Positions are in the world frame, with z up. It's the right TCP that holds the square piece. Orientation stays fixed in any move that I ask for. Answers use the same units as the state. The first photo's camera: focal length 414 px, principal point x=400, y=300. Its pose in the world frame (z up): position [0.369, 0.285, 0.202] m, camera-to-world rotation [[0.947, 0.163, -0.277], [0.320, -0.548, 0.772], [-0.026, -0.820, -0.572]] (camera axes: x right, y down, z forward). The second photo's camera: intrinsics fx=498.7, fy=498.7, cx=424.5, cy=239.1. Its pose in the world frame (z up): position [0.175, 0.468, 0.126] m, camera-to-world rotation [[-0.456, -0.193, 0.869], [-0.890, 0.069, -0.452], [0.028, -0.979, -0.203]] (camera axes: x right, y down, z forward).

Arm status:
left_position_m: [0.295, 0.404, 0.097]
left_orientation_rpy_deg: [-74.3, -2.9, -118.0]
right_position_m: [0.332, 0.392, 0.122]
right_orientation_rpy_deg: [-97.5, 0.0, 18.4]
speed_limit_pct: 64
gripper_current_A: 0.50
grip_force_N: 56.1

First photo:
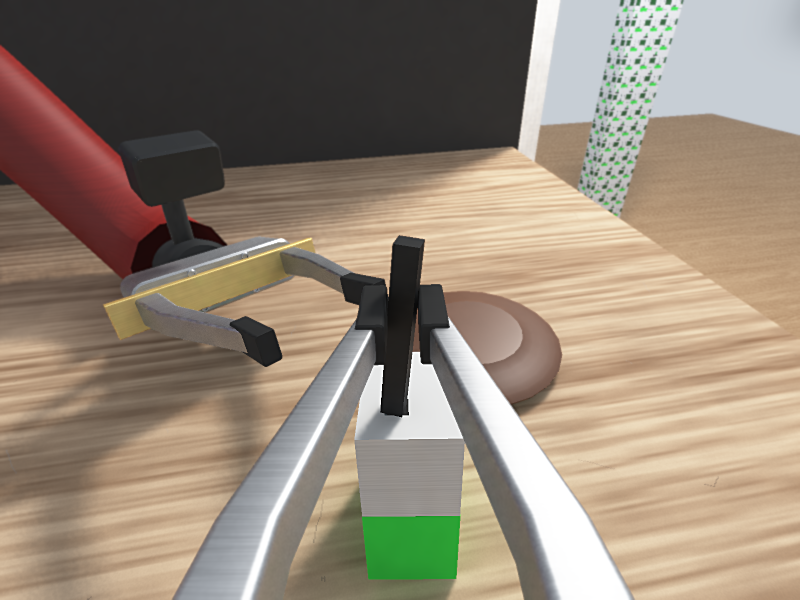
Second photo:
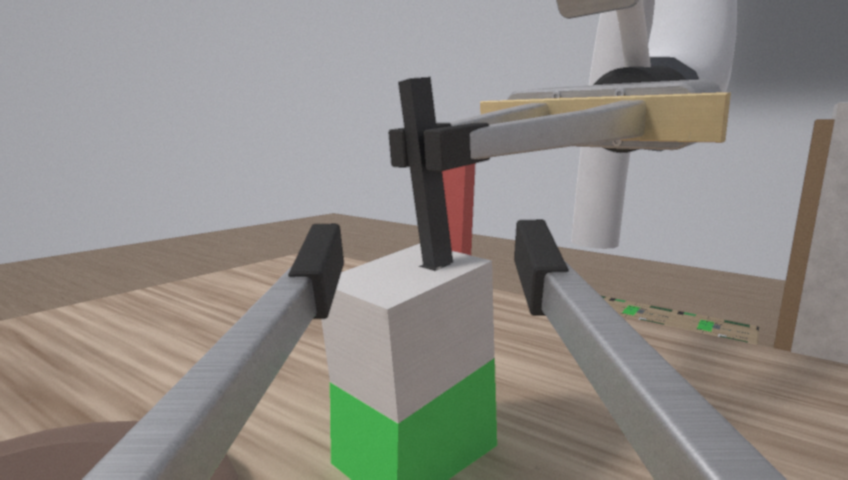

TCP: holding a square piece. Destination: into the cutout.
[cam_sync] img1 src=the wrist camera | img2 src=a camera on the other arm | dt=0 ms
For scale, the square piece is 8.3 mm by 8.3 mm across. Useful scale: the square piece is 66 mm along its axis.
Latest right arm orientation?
[-97.5, 0.0, 18.4]

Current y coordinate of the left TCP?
0.404 m

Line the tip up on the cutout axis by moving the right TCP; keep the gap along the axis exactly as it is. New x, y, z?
[0.333, 0.393, 0.122]
